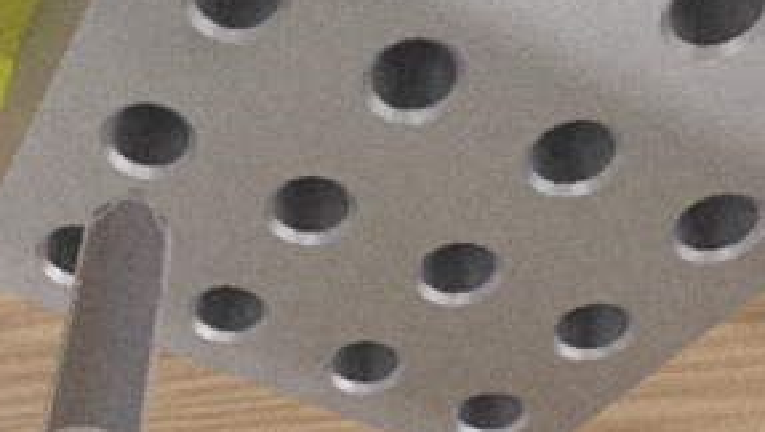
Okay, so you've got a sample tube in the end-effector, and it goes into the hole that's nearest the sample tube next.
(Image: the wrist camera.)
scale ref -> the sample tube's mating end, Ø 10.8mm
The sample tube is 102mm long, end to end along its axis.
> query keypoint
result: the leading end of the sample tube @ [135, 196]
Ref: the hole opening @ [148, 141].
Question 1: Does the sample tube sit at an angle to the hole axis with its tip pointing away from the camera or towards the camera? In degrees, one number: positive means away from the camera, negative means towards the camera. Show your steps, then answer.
Tip at [135, 196]
30 mm back along its center line: [109, 339]
If it were straight, that would be at [110, 376]
The difference has a component of 32.8 px towards the camera
At about 5.68 px/mm, that's 32.8 / 5.68 = 5.8 mm
Its rear end leans asin(5.8 / 30) = 11° that way, so its tip points away from the camera
So: 11
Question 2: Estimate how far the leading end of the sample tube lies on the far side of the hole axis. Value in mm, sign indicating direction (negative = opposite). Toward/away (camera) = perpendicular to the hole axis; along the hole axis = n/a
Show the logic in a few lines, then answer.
Tip at [135, 196], hole at [148, 141]
Gap along the axis ≈ 17.2 mm
Pushed straight in, it lands at [148, 110]
Its miss has a component of 30.3 px towards the camera
Scale that way ≈ 5.68 px/mm
Offset = 30.3 / 5.68 = 5.3 mm
So: -5.3
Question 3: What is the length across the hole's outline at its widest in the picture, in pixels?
81 px
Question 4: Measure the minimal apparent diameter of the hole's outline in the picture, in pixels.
63 px
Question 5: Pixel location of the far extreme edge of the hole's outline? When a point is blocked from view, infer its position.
[144, 172]
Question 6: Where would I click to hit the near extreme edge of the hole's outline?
[153, 109]
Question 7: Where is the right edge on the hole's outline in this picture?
[188, 148]
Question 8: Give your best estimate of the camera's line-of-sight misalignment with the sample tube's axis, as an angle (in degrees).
32°
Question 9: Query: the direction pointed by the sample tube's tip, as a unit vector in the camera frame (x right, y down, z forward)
[0.06, -0.66, 0.75]
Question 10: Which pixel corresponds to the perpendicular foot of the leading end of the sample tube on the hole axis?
[136, 226]
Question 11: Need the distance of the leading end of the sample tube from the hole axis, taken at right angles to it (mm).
5.4 mm
